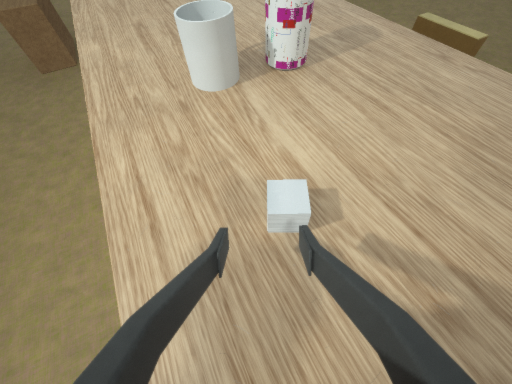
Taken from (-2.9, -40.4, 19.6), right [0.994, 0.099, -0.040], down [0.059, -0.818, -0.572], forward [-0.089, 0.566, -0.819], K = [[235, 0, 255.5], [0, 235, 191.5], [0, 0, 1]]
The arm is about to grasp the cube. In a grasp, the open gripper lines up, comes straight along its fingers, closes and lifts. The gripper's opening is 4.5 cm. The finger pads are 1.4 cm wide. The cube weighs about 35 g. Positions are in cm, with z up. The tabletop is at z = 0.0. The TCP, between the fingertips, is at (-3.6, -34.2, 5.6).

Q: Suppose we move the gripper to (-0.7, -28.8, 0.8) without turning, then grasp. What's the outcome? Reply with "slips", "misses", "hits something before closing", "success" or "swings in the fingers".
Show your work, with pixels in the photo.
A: Open fingertips: (275, 207) and (324, 205)
Their height above the table: 0.8 cm
Way in: a finger hits the cube at (277, 213).
Answer: hits something before closing

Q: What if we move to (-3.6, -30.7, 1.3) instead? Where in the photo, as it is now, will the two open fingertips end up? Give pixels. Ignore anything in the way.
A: (241, 221) and (293, 219)

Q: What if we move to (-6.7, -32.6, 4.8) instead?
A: (190, 218) and (253, 216)
